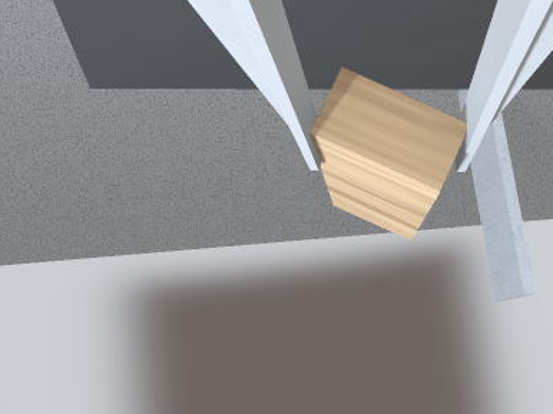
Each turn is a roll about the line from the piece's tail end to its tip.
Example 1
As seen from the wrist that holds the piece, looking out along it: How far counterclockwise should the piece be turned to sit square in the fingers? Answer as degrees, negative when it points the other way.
23.8
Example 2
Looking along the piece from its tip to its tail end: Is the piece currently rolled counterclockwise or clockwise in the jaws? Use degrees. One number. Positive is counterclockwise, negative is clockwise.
23.8
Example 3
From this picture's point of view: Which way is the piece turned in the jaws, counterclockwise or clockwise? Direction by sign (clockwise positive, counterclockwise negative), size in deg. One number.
23.8
